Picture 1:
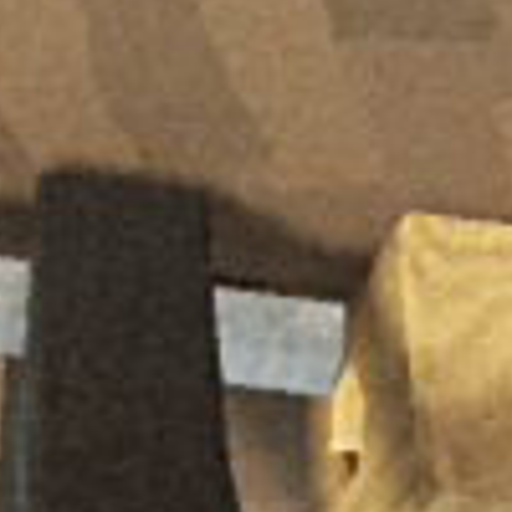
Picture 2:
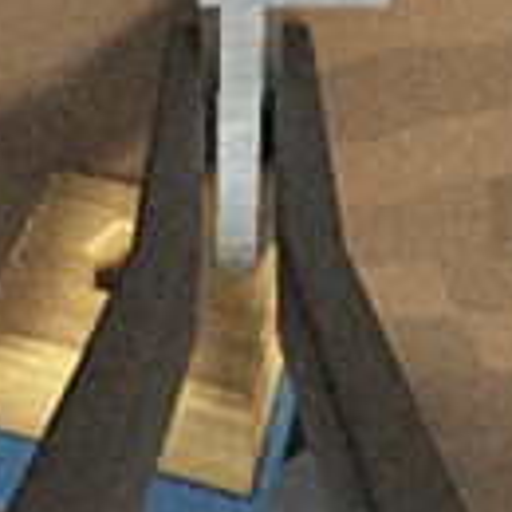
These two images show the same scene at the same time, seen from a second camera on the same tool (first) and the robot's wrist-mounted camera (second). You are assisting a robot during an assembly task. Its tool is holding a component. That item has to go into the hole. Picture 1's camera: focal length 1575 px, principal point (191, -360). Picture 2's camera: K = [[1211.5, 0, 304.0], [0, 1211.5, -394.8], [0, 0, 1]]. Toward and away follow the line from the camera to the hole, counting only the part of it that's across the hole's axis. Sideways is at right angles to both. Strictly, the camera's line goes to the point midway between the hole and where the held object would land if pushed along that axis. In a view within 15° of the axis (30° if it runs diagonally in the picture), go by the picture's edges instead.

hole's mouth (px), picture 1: (346, 427)
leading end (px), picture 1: (335, 342)
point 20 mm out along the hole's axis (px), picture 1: (133, 401)
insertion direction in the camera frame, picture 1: [0.98, 0.18, 0.12]
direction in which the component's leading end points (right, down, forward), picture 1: [0.97, 0.19, 0.13]
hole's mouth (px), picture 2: (126, 257)
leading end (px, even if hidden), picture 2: (235, 248)
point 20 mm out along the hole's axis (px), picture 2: (120, 135)
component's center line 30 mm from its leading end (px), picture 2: (240, 54)
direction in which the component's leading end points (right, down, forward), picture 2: [-0.04, 0.91, 0.41]
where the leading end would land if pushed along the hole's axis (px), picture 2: (235, 277)
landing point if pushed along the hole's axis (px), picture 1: (389, 349)
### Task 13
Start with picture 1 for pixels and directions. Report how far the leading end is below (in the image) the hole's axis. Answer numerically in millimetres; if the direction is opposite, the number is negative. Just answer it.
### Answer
-6.7
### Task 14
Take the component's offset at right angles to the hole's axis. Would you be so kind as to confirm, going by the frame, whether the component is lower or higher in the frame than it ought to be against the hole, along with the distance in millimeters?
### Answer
Higher, 6.7 mm
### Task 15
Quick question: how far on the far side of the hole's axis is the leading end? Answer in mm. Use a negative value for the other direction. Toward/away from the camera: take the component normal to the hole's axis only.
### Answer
-11.7
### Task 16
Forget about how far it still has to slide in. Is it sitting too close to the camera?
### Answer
Yes
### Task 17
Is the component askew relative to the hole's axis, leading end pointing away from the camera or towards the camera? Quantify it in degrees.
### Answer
away, 1°
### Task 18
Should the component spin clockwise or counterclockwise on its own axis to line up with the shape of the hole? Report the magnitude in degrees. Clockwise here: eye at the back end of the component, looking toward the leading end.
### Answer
clockwise, 15°
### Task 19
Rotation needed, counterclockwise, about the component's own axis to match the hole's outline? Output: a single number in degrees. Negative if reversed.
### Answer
-15
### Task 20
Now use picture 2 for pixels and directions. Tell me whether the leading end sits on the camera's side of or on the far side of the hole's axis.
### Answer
camera's side
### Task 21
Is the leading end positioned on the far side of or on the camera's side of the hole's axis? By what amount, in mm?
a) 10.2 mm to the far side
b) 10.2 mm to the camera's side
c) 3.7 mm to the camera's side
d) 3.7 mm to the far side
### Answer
c
